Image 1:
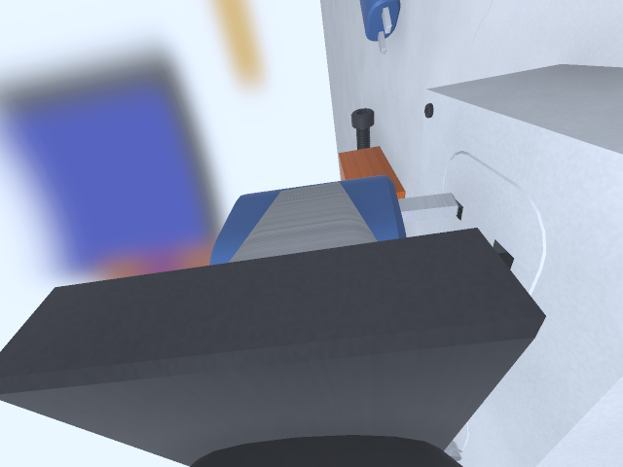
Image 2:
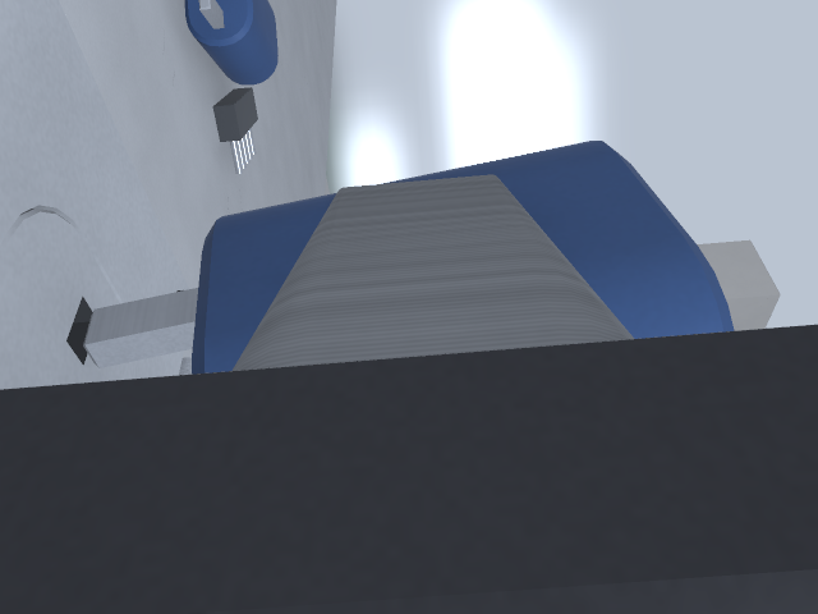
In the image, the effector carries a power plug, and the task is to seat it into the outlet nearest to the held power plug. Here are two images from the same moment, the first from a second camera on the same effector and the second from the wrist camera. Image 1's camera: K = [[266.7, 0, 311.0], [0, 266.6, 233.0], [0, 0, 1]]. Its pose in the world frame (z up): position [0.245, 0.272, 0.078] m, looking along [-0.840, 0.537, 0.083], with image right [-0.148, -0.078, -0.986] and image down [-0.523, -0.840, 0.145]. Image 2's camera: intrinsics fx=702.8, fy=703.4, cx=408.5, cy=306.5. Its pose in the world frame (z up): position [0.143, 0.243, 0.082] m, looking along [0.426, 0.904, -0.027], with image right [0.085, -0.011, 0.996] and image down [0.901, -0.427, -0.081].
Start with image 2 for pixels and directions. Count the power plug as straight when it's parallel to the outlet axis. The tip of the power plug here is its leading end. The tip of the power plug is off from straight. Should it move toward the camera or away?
away

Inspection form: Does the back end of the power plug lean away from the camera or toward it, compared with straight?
The back end leans 3° away from the camera.

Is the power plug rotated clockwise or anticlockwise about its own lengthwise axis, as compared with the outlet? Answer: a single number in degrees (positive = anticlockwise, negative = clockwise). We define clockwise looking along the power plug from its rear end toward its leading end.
-7

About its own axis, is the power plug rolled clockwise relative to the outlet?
yes

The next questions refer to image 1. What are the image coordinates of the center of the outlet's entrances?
[476, 229]

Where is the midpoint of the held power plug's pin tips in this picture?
[468, 229]

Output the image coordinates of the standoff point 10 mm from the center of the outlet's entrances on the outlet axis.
[436, 234]

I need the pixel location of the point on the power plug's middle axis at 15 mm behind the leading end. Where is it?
[407, 235]

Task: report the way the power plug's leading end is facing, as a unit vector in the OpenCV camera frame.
[0.97, -0.10, -0.22]

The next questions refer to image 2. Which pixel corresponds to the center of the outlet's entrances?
[56, 408]

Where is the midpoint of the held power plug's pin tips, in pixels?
[75, 408]

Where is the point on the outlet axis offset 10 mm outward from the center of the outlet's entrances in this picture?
[147, 401]

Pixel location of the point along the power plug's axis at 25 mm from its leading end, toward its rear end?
[302, 359]

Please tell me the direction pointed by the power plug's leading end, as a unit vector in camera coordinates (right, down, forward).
[-0.98, 0.21, -0.04]

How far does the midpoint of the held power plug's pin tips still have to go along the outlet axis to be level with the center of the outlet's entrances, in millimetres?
2.0 mm

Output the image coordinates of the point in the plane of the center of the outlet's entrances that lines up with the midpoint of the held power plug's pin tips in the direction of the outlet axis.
[56, 409]

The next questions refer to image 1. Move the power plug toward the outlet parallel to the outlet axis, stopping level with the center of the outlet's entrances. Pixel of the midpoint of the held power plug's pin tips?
[476, 228]
